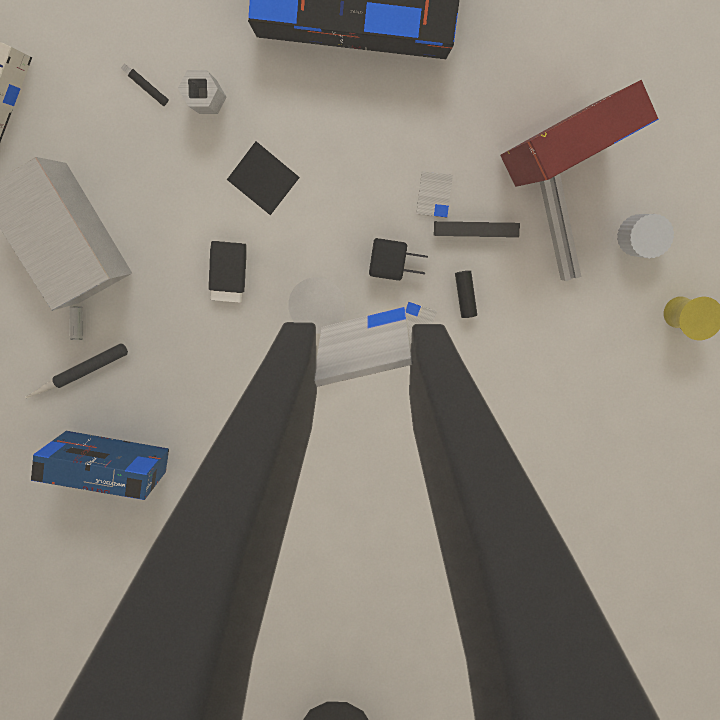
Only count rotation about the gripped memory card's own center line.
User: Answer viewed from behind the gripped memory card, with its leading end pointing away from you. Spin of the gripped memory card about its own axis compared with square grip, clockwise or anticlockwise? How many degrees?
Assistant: 16° anticlockwise

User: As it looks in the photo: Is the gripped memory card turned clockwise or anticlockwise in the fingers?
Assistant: Anticlockwise

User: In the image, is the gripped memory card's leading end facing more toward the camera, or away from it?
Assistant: Away

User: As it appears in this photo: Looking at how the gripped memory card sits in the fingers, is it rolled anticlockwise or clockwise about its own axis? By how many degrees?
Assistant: 16° anticlockwise
